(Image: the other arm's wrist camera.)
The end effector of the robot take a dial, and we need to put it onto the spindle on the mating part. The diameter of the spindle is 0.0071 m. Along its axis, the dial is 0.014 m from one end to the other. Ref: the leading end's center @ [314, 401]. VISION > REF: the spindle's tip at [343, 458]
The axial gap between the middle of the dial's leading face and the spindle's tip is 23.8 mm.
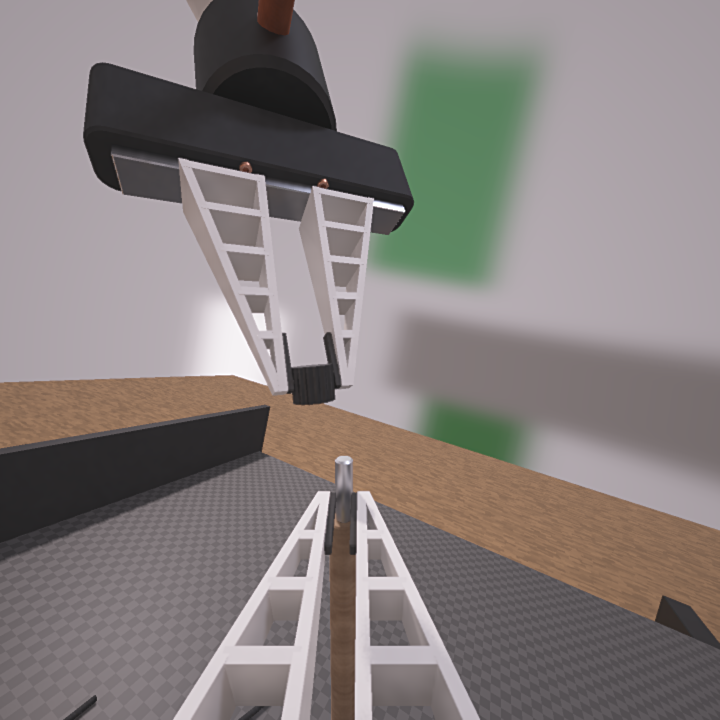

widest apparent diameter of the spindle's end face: 14 px
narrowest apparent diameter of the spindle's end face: 6 px
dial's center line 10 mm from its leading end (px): [312, 374]
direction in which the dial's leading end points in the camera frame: [0.08, 1.00, 0.04]
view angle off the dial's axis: 81 degrees
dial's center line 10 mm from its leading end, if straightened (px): [314, 375]
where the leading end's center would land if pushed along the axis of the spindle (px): [315, 461]
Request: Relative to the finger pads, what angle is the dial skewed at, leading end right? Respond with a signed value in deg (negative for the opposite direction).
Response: +2
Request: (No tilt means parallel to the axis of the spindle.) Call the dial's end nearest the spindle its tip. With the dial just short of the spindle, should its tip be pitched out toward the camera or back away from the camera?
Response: Back away from the camera
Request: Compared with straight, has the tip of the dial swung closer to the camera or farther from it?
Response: closer
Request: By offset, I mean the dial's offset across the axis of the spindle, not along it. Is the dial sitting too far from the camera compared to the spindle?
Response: No
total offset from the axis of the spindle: 11 mm
